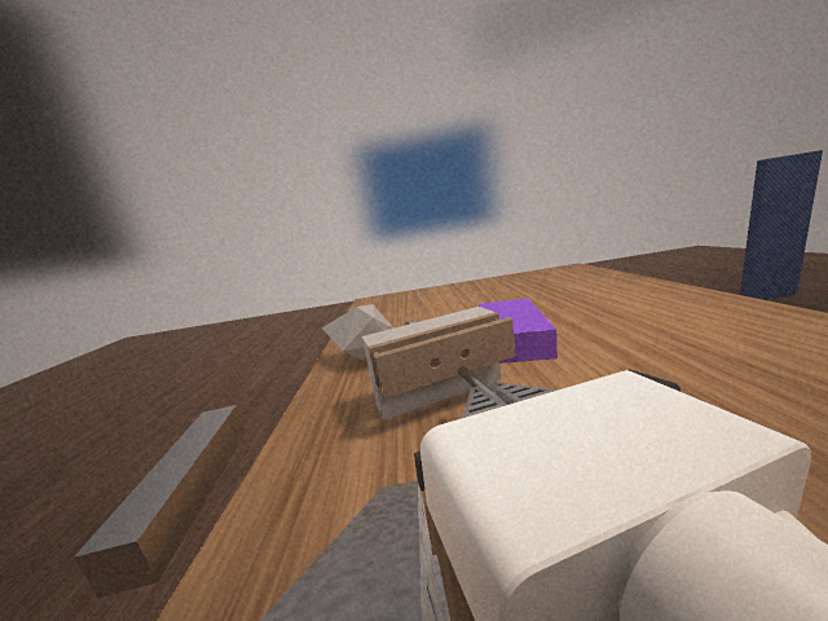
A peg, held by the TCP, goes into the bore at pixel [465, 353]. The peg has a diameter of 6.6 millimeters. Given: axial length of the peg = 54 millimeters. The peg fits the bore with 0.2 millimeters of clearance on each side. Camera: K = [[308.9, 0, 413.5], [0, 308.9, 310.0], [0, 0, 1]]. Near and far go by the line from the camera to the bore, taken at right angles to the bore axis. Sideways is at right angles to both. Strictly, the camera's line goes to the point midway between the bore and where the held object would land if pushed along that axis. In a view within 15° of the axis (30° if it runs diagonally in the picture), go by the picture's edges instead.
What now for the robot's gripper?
Move the peg 10.7 mm toward the top of the picture. Then guide it straight in.
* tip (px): (462, 370)
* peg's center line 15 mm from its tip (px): (472, 380)
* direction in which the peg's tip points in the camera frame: [-0.29, -0.21, 0.93]
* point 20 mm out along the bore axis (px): (480, 364)
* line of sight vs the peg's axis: 35°
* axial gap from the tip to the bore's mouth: 7.9 mm
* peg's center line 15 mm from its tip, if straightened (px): (473, 379)
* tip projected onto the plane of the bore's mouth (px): (456, 366)
